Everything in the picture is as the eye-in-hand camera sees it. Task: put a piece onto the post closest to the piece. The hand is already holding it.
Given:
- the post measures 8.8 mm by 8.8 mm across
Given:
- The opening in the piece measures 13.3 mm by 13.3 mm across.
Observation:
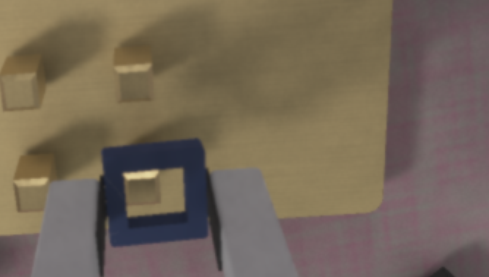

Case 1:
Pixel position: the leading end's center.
(153, 187)
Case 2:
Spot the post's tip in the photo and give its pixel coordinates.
(142, 190)
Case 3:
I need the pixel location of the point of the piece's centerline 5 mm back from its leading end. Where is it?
(156, 197)
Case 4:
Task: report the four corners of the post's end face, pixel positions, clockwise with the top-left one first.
(127, 179), (154, 177), (156, 201), (129, 203)
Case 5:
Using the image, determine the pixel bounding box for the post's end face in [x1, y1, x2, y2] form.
[127, 177, 156, 203]
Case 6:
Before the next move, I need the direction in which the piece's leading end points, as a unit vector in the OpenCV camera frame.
[-0.02, -0.40, 0.92]
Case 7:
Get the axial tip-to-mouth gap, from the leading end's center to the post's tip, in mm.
10.8 mm
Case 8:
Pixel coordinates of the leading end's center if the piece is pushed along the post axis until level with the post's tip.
(152, 167)
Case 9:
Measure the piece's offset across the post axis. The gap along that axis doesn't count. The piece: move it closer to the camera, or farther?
Farther
